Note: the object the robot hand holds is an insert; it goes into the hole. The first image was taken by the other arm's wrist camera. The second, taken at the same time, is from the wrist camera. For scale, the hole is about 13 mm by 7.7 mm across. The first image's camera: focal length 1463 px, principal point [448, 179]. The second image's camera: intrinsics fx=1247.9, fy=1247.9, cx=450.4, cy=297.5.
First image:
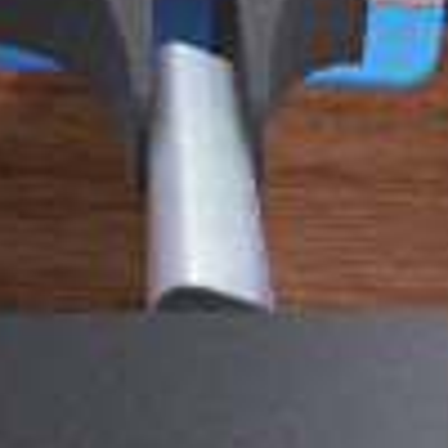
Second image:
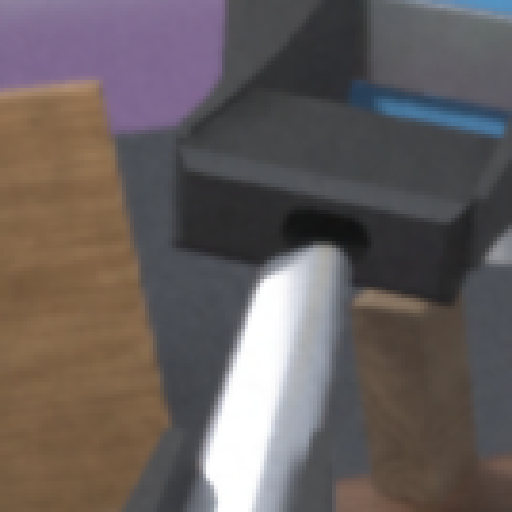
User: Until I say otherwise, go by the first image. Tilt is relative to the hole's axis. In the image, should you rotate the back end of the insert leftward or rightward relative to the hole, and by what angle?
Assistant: Rightward, 9°
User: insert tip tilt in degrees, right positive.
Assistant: 9
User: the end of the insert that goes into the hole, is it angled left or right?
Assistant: right
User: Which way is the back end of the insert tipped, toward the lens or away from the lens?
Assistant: Away from the lens
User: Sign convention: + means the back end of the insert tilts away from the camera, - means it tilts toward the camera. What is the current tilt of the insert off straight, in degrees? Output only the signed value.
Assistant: +6
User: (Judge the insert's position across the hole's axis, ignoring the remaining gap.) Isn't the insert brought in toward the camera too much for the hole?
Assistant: No
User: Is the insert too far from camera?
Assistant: Yes
